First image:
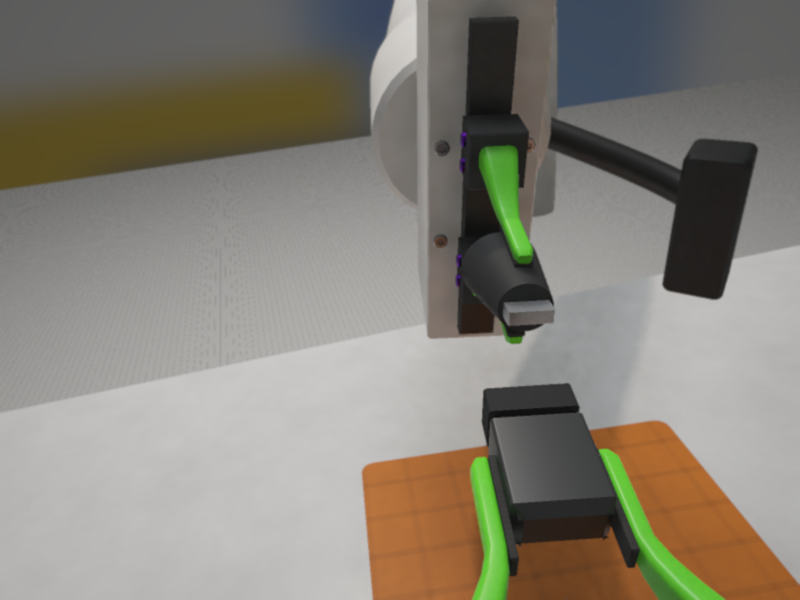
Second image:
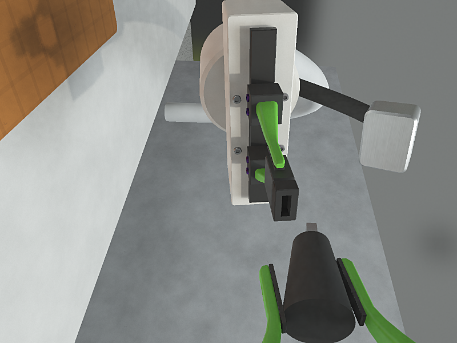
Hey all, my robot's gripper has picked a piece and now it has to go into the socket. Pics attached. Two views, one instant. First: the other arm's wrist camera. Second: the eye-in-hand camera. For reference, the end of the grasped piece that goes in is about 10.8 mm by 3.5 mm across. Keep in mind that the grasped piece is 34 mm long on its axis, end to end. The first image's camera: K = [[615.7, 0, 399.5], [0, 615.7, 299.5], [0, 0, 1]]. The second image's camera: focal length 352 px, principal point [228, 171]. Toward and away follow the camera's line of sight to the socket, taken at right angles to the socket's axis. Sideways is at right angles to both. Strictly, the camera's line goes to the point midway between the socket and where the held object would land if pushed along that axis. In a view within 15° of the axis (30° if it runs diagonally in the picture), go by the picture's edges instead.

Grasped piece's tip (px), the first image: [531, 317]
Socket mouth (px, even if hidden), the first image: [524, 402]
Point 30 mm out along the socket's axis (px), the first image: [497, 315]
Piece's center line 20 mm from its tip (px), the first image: [511, 285]
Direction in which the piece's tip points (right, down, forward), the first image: [0.06, 0.39, -0.92]
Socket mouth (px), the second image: [286, 206]
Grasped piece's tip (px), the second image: [310, 233]
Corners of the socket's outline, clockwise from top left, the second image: [282, 195], [291, 195], [289, 216], [280, 216]
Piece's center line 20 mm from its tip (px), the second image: [313, 279]
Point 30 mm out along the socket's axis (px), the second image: [303, 260]
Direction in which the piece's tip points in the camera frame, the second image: [0.13, -0.57, 0.81]
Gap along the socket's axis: 23.6 mm
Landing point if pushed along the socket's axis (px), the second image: [295, 193]
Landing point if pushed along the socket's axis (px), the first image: [559, 387]
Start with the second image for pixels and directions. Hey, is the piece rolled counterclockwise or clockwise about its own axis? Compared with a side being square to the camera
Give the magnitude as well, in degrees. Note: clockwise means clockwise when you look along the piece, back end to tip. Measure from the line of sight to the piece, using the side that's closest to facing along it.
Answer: 8° clockwise
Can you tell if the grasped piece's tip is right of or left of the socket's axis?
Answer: Right
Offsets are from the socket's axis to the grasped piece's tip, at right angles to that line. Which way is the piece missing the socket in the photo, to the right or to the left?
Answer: It's missing it to the right.
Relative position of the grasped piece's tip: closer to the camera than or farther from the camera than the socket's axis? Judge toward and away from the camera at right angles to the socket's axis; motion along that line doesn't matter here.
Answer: Closer
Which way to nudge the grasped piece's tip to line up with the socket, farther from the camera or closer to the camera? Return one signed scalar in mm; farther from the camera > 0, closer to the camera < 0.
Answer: 5.2
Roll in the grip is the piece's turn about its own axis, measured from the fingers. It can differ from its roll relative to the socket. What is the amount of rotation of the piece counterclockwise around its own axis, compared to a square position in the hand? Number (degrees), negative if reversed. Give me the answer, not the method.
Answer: 0
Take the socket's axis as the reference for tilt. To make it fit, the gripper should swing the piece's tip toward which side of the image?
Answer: Left
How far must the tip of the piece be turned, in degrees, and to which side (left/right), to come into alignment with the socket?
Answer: 11 degrees, left
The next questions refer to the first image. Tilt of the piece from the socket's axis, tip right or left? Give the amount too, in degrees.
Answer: 5° right
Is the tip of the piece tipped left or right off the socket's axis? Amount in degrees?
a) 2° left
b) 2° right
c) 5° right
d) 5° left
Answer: c
